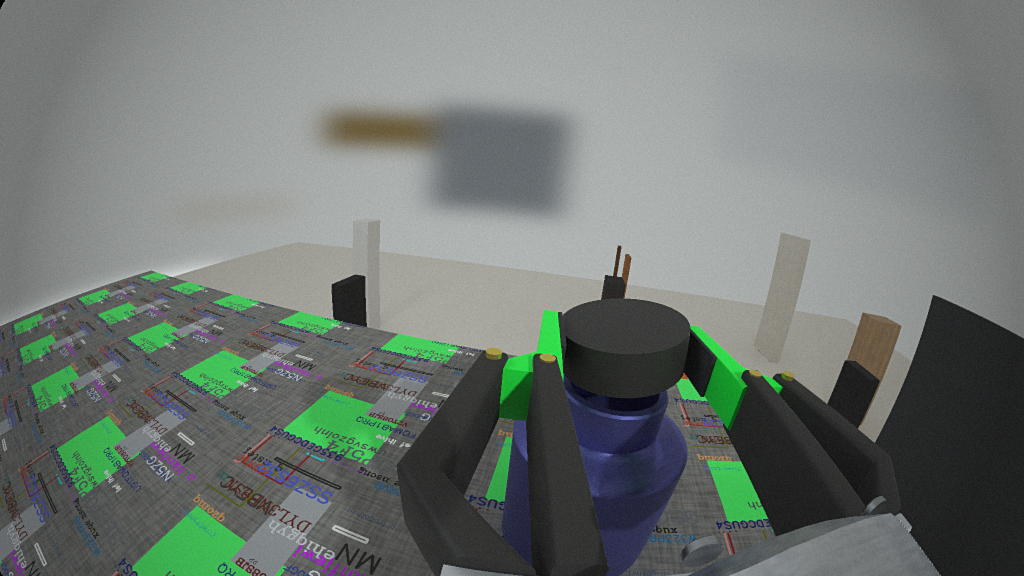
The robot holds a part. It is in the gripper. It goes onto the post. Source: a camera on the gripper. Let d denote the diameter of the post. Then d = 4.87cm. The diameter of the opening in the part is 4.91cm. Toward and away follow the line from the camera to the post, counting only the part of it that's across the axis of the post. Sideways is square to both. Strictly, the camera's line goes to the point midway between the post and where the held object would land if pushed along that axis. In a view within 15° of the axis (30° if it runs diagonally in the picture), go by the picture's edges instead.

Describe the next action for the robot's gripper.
Swing the part's upper end 8° right and 6° farther from the camera, pivoting on its lower end. Shift the part 0.7 mm left and 1.8 mm closer to the camera. Then push it straight on.
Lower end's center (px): (622, 361)
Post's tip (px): (615, 385)
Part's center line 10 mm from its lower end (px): (624, 340)
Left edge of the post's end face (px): (564, 373)
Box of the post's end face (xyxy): [562, 360, 667, 416]
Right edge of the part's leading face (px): (684, 366)
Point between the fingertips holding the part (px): (621, 337)
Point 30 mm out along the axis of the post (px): (629, 320)
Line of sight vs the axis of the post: 61°
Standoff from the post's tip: 10.9 mm
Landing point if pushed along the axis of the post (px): (617, 383)
